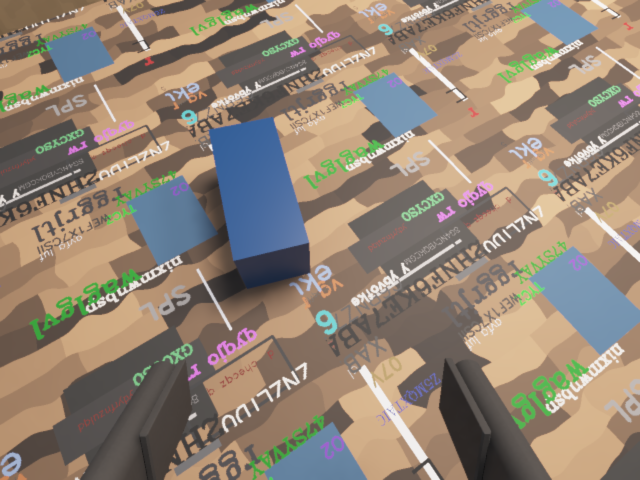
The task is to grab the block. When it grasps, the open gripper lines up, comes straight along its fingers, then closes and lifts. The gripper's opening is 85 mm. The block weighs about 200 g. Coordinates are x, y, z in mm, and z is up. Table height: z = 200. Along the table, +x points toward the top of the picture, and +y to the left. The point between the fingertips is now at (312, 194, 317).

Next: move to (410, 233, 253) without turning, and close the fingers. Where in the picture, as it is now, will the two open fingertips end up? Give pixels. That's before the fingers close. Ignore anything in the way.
(177, 220) and (321, 219)

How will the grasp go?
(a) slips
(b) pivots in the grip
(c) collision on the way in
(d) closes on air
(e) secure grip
e

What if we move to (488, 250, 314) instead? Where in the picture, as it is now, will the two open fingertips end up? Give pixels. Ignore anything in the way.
(134, 38) and (291, 38)

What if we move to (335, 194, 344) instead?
(173, 294) and (457, 293)

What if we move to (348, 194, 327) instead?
(196, 273) and (435, 272)

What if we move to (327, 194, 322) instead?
(191, 335) and (439, 333)

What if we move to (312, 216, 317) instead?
(121, 384) and (374, 382)

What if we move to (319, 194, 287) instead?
(212, 372) and (418, 371)
